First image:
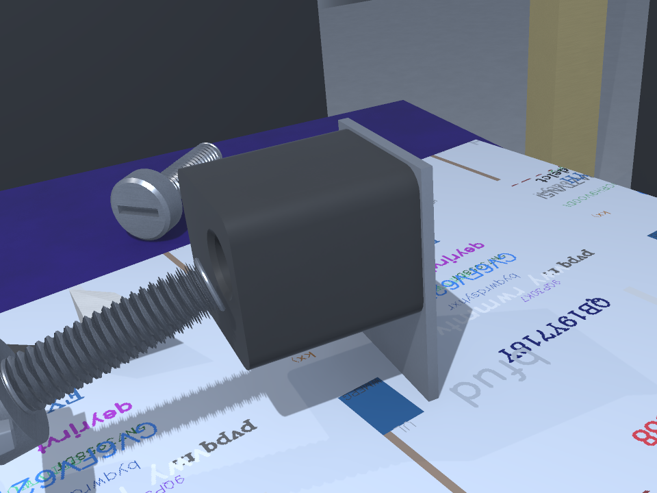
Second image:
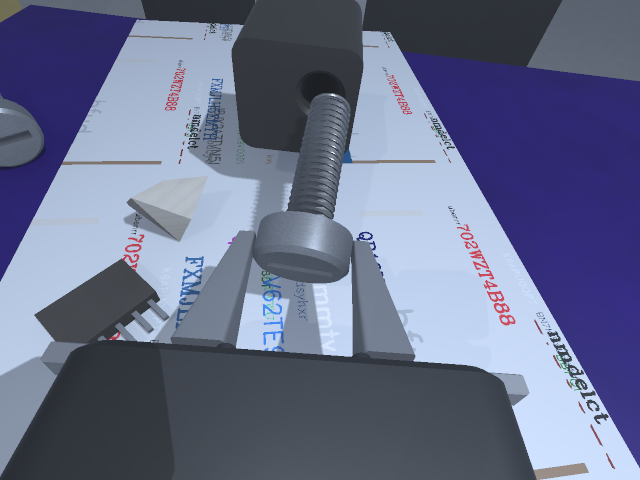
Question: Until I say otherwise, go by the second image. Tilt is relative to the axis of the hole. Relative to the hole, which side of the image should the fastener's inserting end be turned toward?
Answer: Left
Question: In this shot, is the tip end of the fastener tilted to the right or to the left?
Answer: It's tilted to the right.
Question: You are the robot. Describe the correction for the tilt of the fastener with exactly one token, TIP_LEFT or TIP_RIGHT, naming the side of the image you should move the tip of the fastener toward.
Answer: TIP_LEFT
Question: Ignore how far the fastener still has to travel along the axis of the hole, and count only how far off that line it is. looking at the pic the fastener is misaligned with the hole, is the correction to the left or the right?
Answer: to the left
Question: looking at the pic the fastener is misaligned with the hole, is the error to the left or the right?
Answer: to the right
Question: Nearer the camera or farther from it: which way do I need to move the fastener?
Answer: Nearer the camera.
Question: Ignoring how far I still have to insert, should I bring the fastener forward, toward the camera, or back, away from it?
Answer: I should bring it forward.
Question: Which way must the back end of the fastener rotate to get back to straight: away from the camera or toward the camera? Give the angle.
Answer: Toward the camera, 16°
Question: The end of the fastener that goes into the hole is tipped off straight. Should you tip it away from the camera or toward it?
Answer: away
